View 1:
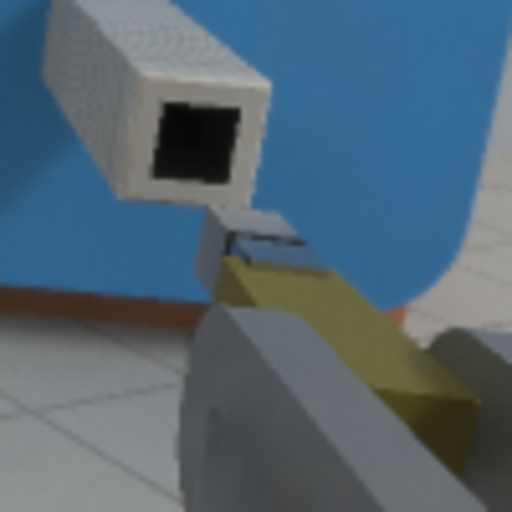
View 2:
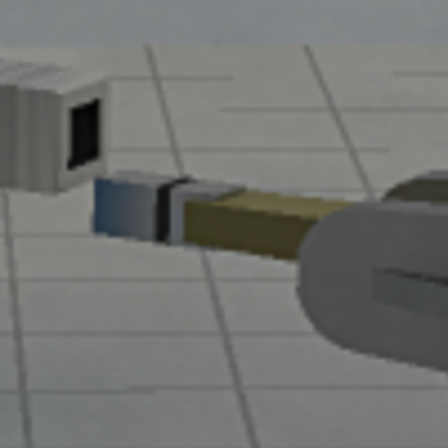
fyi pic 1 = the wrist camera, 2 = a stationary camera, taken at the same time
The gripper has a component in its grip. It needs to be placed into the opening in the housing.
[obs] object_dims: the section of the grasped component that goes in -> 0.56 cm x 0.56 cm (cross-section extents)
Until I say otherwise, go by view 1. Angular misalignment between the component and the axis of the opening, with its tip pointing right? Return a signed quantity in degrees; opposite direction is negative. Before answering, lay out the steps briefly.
Tip at (234, 242)
10 mm back along its center line: (268, 284)
If it were straight, that would be at (268, 284)
The difference has a component of 0.0 px left
At about 13.99 px/mm, that's 0.0 / 13.99 = 0.0 mm
Its rear end leans asin(0.0 / 10) = 0° that way
Final answer: 0
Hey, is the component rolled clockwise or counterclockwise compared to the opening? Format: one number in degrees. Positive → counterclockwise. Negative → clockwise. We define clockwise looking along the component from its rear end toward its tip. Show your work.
Across its tip, its midline runs from (227, 275) to (242, 207)
Matched to the opening, that would run from (228, 276) to (241, 207)
So it's rolled about 2° clockwise
Final answer: -2
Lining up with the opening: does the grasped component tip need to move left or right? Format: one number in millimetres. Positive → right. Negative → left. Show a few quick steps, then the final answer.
Tip at (234, 242), opening at (195, 143)
Gap along the axis ≈ 0.2 mm
Pushed straight in, it lands at (234, 241)
Its miss has a component of 46.1 px right
Scale that way ≈ 13.04 px/mm
Offset = 46.1 / 13.04 = 3.5 mm
Final answer: -3.5
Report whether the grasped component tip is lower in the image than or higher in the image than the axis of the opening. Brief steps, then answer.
Tip at (234, 242), opening at (195, 143)
Gap along the axis ≈ 0.2 mm
Pushed straight in, it lands at (234, 241)
Its miss has a component of 98.2 px down in the image
Scale that way ≈ 12.56 px/mm
Offset = 98.2 / 12.56 = 7.8 mm
Final answer: Lower
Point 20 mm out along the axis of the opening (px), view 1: (263, 219)
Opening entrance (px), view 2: (84, 134)
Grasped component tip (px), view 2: (106, 201)
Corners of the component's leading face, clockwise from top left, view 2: (93, 177), (122, 168), (120, 224), (91, 234)
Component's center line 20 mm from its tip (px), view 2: (287, 226)
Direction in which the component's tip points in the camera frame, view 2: [-0.82, -0.20, 0.53]
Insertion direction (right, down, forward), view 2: [-0.82, -0.20, 0.53]
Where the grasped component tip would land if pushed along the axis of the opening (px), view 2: (105, 201)
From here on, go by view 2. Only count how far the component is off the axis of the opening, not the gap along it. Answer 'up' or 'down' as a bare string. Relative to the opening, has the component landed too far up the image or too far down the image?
down
